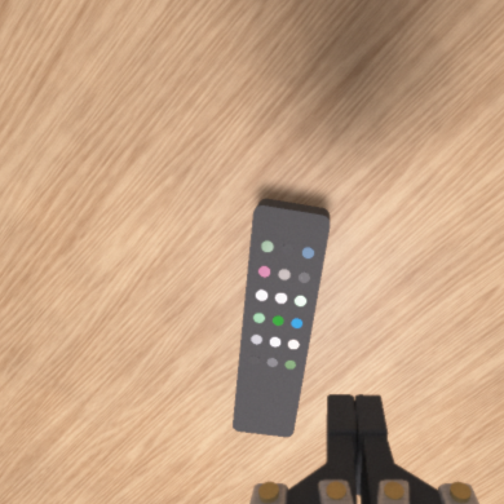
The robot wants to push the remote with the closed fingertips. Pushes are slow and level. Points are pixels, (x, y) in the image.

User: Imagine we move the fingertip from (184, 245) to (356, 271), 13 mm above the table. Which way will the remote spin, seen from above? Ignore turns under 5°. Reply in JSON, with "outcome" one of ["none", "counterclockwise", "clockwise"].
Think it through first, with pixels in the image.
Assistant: In the image, it goes mostly right.
The center of mass is at (277, 329). Projected to the push's height, it's at (276, 333).
The push's line passes above the center of mass.
Pushing right, above the center of mass, turns it clockwise.
Answer: {"outcome": "clockwise"}
